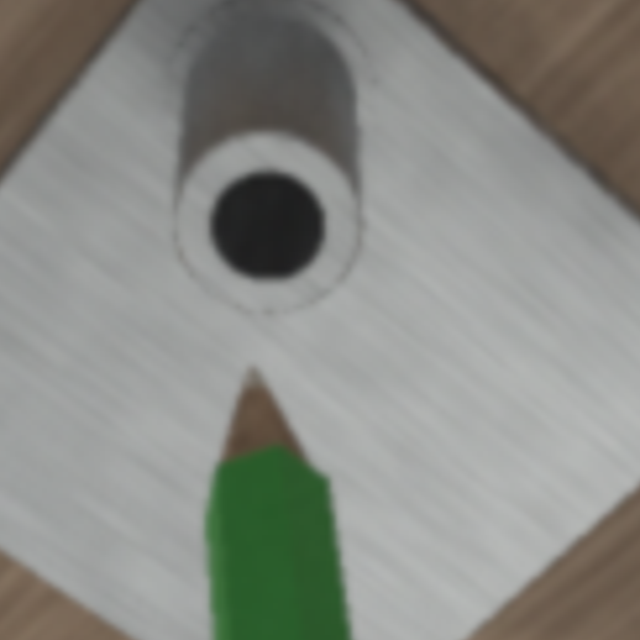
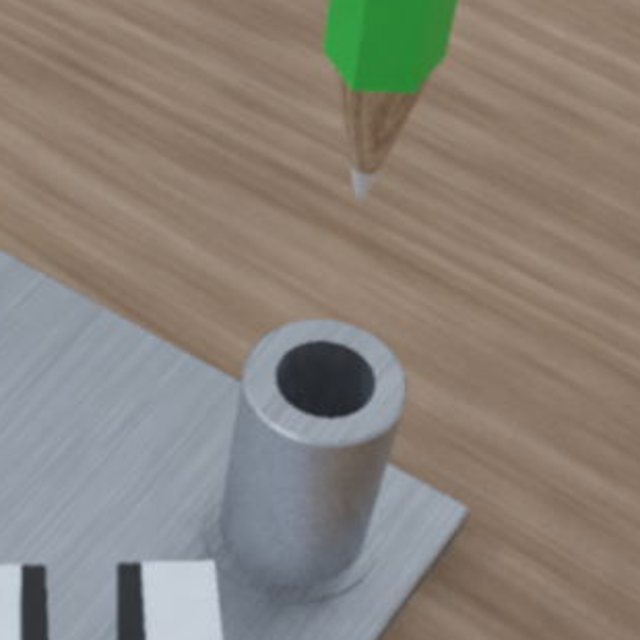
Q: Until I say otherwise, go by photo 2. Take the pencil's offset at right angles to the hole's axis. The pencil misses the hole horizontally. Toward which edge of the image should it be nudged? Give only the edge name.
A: right
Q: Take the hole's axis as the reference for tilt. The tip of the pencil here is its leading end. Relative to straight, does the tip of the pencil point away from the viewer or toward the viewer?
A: away
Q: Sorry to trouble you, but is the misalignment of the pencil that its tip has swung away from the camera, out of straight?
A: Yes
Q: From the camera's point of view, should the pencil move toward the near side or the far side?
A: Toward the near side.
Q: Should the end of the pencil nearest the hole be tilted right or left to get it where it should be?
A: left
